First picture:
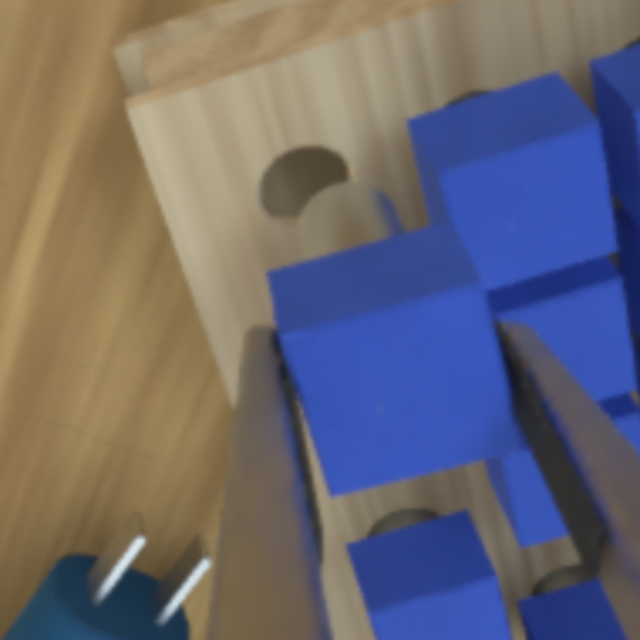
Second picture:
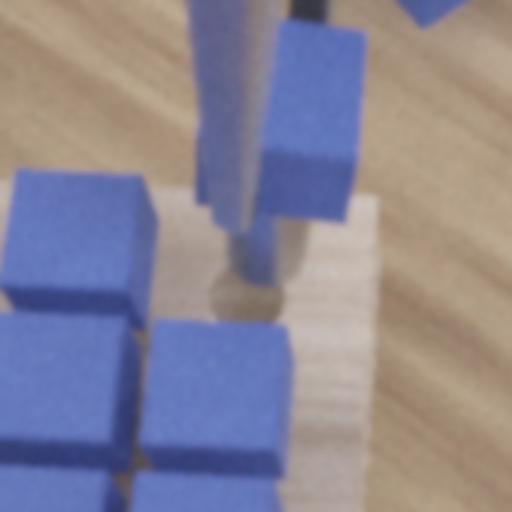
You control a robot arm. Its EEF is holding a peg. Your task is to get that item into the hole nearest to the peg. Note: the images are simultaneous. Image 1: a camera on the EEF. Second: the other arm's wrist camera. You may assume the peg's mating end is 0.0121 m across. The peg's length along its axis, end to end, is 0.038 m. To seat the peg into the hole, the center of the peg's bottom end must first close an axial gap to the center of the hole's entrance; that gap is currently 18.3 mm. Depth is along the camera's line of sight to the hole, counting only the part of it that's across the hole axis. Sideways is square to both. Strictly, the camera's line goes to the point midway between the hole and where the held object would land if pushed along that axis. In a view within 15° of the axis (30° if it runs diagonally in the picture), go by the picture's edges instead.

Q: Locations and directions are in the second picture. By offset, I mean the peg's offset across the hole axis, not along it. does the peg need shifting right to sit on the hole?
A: no

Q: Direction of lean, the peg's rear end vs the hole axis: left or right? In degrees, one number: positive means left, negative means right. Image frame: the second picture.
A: -10

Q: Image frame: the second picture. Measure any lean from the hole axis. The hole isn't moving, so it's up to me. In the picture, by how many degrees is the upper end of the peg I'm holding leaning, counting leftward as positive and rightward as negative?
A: -10°

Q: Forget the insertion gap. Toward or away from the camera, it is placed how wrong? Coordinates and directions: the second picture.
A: Too much toward the camera

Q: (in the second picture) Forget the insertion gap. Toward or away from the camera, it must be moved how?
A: Away from the camera
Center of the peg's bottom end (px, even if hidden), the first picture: (347, 225)
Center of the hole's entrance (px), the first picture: (306, 188)
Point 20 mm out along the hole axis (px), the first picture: (342, 272)
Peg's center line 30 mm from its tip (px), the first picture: (389, 351)
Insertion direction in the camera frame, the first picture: [-0.07, -0.52, 0.85]
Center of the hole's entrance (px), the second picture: (246, 297)
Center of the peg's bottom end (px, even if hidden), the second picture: (265, 254)
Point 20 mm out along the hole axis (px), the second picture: (229, 234)
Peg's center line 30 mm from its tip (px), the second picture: (279, 126)
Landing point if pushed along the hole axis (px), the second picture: (278, 311)
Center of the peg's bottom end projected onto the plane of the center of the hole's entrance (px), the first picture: (313, 150)

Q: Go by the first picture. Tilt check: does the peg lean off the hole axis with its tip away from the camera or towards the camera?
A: Away

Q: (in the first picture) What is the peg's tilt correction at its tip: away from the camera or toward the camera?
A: The tip needs 10° toward the camera.

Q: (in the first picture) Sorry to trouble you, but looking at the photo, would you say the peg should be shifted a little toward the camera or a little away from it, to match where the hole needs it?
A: away

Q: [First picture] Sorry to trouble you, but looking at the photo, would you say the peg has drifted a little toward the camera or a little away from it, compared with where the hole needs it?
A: toward
